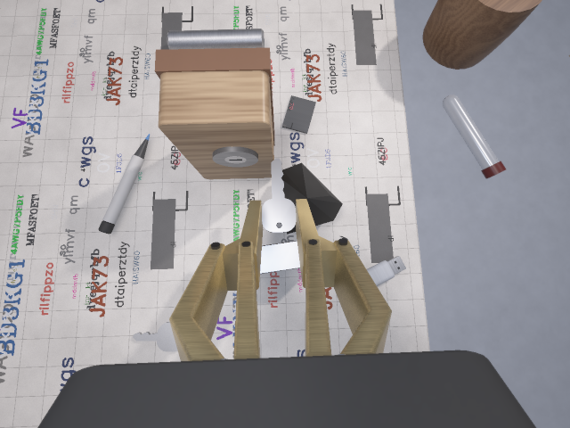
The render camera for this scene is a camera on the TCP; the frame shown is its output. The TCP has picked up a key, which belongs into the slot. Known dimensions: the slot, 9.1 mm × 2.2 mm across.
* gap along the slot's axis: 0.2 mm
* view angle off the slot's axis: 70.1°
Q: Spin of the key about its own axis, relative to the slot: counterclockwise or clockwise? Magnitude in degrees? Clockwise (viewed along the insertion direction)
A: Unclear from this view: probably between 25.0° clockwise and 13.0° counterclockwise. I'd look again from closer, or from another side.
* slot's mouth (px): [235, 159]
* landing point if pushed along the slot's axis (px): [277, 158]
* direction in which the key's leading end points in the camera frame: [-0.03, -0.99, 0.17]
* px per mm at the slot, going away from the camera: 0.5
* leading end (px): [277, 158]
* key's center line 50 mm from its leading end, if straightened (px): [279, 230]
